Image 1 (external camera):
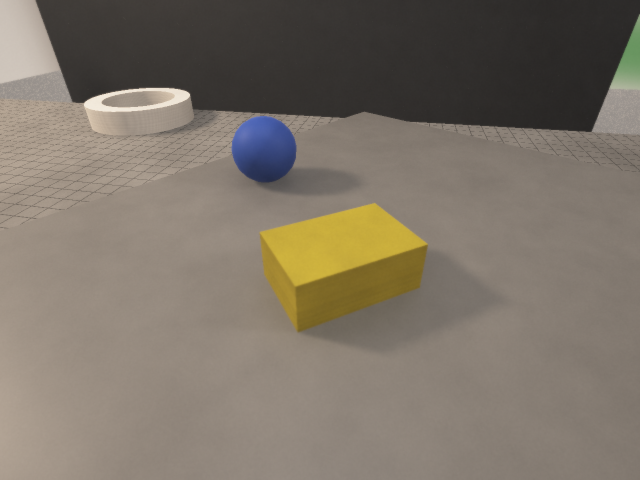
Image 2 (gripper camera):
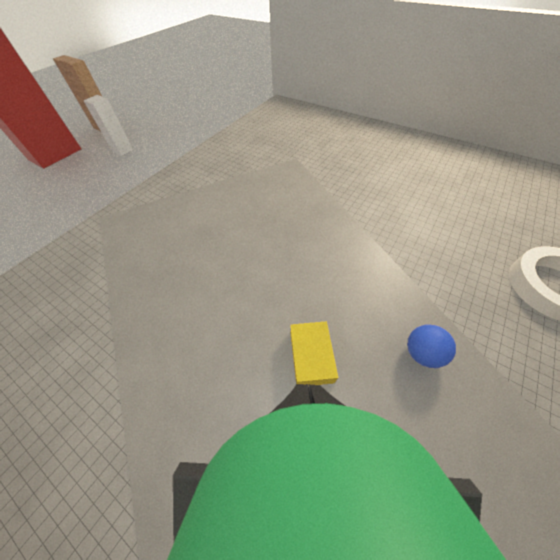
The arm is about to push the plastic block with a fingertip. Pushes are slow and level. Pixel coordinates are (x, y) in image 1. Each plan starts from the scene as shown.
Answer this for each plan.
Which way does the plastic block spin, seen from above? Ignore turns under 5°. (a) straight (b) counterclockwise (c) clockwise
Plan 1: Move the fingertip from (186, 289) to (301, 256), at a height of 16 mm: c
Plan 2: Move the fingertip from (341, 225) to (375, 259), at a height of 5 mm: c
